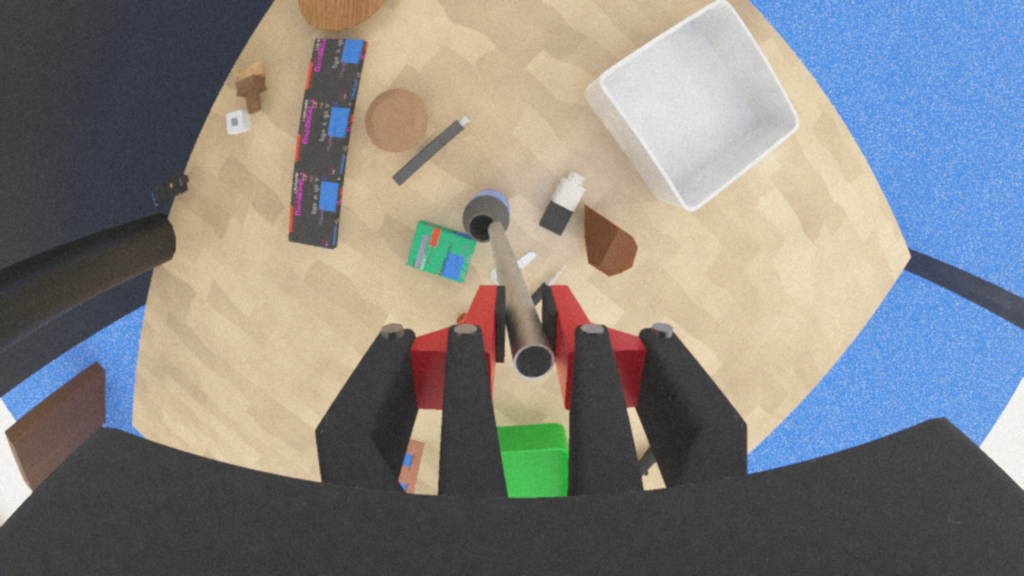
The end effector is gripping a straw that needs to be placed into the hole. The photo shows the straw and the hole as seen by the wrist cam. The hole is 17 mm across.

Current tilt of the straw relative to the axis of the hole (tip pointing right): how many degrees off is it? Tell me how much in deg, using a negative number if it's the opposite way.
-5

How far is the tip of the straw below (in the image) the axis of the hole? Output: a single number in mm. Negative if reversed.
-1
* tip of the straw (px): (495, 229)
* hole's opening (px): (482, 227)
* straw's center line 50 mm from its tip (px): (501, 247)
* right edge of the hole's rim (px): (495, 227)
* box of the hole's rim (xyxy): [469, 214, 495, 240]
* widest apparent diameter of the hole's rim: 26 px
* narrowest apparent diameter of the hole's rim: 26 px
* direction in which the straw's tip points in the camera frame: [-0.09, -0.32, 0.94]

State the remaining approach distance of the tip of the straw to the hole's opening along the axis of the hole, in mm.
Hard to tell from nearly end-on: roughly 5 to 32 mm. A look from the side would help.
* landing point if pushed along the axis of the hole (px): (496, 226)
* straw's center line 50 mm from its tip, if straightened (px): (492, 248)
